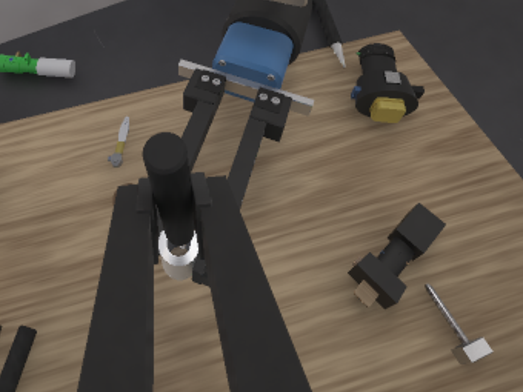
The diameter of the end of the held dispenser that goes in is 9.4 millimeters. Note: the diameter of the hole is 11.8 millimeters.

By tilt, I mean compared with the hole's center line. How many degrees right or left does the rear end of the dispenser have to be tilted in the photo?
2° right.
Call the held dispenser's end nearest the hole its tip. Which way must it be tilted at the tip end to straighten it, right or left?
left
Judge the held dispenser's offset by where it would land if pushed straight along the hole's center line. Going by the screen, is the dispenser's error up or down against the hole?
The error is down on the screen.
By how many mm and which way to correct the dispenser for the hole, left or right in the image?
2.3 mm left
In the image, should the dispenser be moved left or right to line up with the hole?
Left
